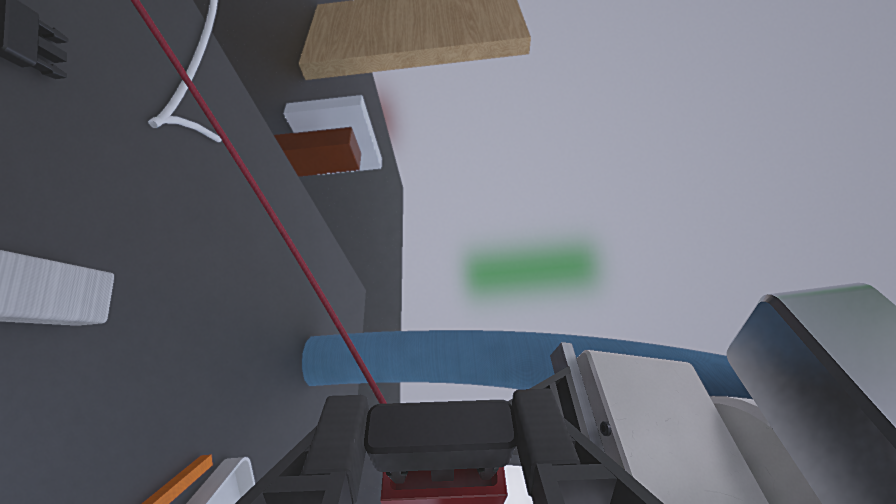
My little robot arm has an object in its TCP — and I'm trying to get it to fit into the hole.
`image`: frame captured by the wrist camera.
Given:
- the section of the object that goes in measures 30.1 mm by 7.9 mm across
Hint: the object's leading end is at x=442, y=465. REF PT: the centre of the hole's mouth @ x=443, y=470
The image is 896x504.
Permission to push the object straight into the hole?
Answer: Yes. It's lined up and straight, so guide it straight in.
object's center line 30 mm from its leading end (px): x=441, y=426
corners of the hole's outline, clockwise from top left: x=392, y=455, x=494, y=451, x=498, y=485, x=389, y=490
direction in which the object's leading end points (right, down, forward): [0.00, 0.72, 0.70]
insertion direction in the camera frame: [0.00, 0.72, 0.70]
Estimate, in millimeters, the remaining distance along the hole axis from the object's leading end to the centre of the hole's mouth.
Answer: Hard to tell when looking along the axis: probably 0 to 8 mm. A side view would help.
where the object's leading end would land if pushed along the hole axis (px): x=442, y=470
